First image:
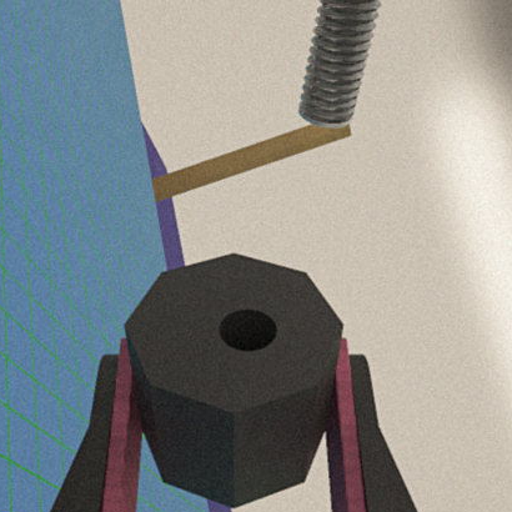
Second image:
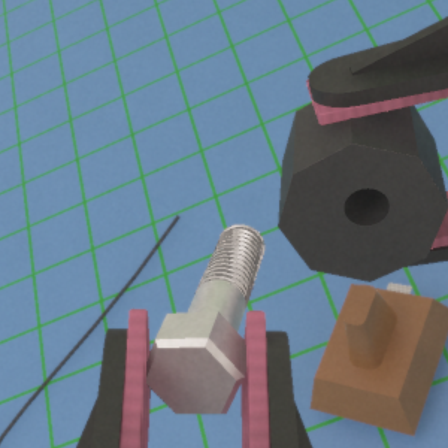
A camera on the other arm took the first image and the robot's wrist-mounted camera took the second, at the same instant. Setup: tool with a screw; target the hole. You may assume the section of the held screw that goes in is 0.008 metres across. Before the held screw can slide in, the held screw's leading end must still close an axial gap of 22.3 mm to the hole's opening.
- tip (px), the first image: (324, 116)
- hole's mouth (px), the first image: (247, 329)
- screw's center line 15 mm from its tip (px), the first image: (349, 4)
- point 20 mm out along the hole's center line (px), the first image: (250, 218)
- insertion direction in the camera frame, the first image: [0.00, 0.68, 0.73]
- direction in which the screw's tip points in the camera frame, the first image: [-0.13, 0.75, 0.65]
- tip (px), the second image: (242, 244)
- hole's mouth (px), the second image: (366, 207)
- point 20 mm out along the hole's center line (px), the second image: (371, 273)
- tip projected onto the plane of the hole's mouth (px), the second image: (250, 173)
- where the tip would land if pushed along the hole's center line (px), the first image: (312, 240)

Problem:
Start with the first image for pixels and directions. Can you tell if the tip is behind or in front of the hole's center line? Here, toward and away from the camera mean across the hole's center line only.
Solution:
behind

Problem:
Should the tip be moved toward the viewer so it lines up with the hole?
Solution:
yes

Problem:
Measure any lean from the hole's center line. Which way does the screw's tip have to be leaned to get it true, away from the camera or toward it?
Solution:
Away

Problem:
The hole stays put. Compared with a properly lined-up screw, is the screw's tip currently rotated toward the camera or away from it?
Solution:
The tip is rotated 6° toward the camera.

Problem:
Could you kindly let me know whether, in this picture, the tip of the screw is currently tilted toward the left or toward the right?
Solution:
The tip is tilted toward the left.

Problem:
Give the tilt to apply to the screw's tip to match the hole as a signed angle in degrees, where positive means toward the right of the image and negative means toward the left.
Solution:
+7°

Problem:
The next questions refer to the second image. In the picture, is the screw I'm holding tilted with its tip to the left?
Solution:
No

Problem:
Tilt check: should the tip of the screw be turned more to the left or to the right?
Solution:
left
